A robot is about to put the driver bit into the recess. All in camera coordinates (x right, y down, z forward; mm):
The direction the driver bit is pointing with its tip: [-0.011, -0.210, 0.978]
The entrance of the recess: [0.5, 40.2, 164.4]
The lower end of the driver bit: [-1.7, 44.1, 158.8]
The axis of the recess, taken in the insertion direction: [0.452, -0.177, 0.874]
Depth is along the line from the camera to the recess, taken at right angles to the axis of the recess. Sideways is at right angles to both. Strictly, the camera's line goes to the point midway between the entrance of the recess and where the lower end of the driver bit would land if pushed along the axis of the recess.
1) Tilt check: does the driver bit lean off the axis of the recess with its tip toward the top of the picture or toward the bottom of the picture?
up

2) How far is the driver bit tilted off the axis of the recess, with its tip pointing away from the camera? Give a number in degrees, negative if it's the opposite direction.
19.1

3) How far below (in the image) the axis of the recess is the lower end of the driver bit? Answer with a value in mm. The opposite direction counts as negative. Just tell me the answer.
2.5
